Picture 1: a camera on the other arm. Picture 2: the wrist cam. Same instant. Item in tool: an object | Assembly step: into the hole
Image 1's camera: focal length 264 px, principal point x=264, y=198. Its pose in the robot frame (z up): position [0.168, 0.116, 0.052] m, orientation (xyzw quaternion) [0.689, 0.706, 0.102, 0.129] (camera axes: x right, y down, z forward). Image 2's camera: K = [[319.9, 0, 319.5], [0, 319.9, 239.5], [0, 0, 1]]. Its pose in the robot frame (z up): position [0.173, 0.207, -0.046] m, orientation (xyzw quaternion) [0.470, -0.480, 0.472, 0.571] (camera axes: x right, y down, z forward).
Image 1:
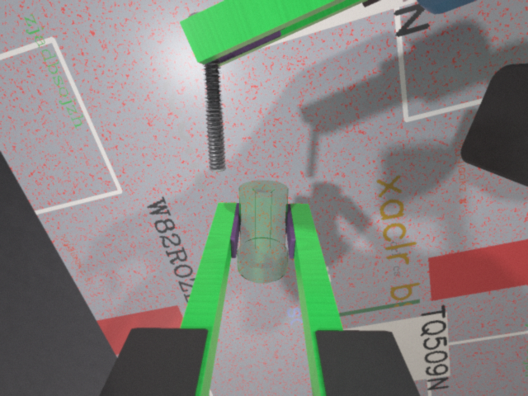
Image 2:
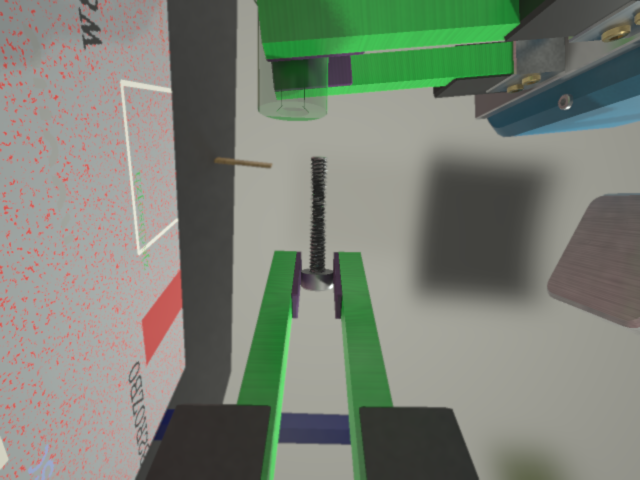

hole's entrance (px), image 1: x=263, y=188
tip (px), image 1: x=217, y=169

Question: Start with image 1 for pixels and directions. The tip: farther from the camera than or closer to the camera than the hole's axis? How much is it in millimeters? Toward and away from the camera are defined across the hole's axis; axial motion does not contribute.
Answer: 7.0 mm closer

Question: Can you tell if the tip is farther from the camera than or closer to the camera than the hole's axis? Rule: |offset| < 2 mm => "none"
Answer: closer
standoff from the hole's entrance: 10.0 mm
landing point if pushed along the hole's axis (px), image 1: x=219, y=196
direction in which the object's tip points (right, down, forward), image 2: [0.02, -0.99, -0.11]
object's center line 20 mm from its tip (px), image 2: x=318, y=216

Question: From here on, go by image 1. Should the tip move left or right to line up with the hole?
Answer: right

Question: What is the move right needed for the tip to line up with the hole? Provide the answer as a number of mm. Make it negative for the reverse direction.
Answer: 16.8
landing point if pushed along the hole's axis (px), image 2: x=319, y=126
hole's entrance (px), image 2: x=292, y=112
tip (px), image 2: x=319, y=157
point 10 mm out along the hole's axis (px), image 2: x=292, y=148
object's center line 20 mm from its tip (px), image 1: x=214, y=109

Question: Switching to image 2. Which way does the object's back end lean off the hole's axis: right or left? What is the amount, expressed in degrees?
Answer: 0°
